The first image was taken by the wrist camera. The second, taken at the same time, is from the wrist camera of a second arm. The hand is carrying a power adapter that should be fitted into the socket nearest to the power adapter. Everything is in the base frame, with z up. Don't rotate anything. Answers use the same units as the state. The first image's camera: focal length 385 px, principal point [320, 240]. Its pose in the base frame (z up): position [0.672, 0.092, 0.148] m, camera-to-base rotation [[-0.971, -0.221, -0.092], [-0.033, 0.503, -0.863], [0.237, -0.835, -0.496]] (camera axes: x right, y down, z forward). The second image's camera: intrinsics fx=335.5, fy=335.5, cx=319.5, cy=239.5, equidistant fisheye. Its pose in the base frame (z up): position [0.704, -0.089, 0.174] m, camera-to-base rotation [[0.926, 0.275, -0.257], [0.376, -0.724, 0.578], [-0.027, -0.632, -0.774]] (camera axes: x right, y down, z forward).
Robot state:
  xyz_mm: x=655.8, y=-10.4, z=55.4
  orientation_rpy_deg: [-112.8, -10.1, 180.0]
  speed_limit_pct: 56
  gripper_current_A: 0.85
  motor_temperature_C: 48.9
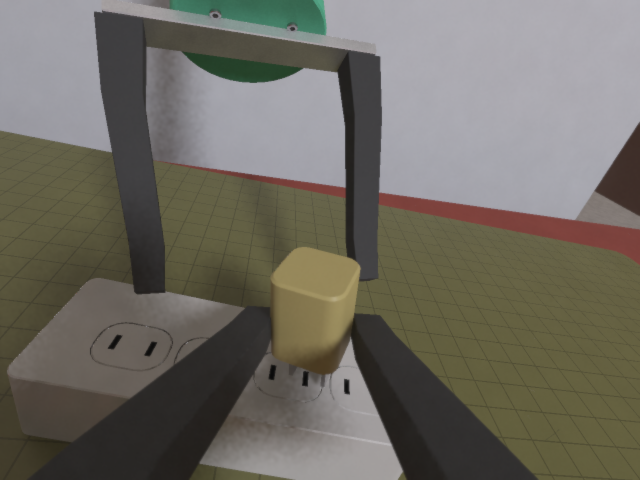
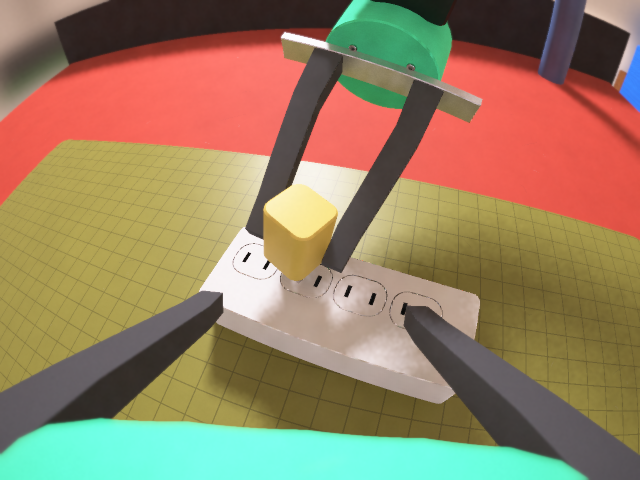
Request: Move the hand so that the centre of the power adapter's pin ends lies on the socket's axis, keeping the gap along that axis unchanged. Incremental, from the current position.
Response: x=7.4, y=0.3, z=0.0
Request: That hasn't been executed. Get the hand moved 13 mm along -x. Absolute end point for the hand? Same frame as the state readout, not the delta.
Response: x=642.8, y=-10.4, z=55.4
